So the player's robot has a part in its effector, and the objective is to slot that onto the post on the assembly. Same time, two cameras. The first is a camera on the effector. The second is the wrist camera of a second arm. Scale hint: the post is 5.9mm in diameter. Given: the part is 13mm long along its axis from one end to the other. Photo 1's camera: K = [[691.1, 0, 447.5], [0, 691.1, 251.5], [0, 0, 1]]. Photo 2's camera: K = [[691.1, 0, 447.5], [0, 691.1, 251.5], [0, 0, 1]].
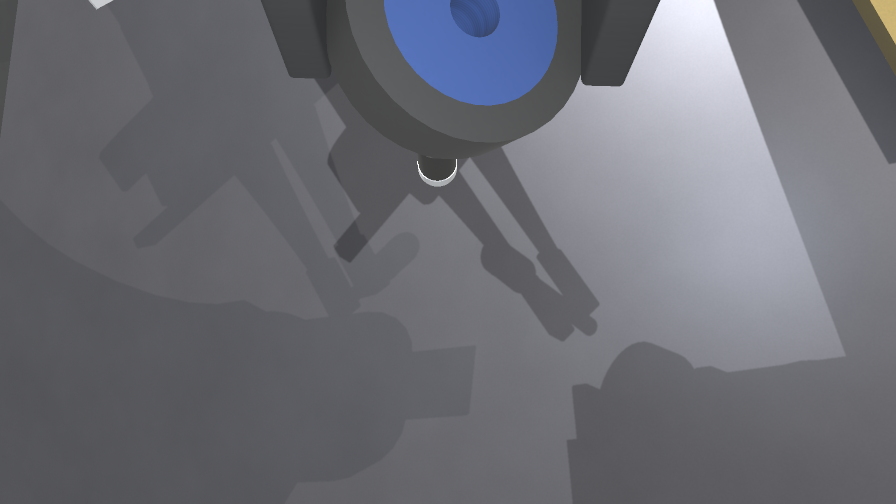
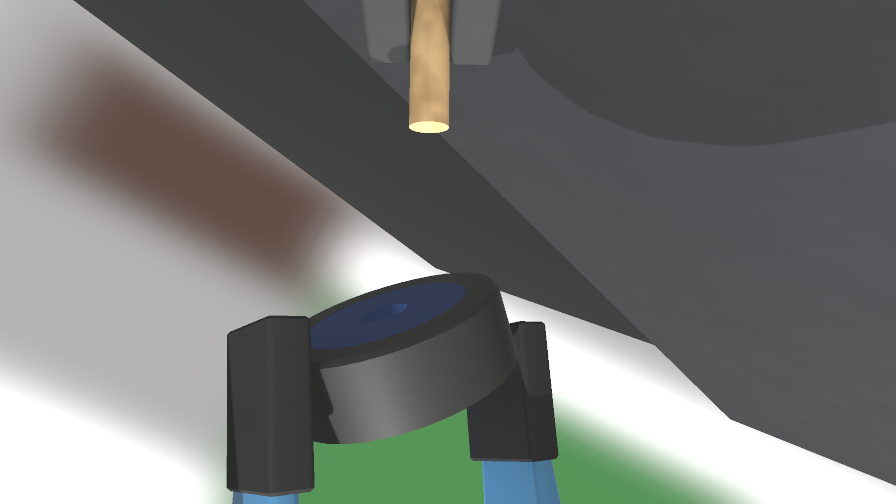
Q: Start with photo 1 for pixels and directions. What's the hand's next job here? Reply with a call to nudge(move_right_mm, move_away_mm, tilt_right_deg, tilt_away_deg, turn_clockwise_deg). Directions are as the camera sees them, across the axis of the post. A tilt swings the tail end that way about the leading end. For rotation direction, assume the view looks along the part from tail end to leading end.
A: nudge(-1.6, 16.9, -24, 7, 0)
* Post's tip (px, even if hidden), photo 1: (431, 29)
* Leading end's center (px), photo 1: (440, 41)
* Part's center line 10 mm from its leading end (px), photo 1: (467, 17)
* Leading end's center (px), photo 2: (383, 312)
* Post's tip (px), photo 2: (428, 127)
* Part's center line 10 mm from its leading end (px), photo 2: (401, 367)
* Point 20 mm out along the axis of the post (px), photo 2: (427, 262)
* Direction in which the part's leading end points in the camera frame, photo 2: [-0.28, -0.94, -0.19]
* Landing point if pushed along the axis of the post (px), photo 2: (387, 153)
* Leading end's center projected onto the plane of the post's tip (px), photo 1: (442, 106)
